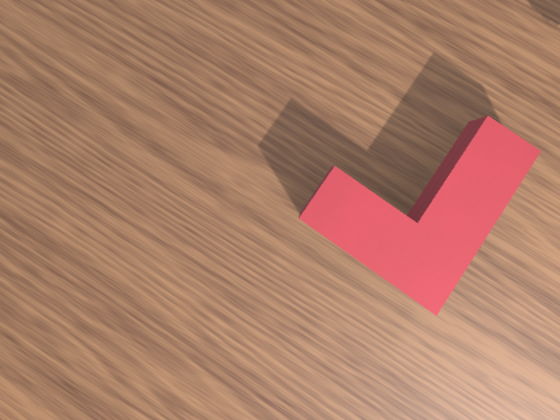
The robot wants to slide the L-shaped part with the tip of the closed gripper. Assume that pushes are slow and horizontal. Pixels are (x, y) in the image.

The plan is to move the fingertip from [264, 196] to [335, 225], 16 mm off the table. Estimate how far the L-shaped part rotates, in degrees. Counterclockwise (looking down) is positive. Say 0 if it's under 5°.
8
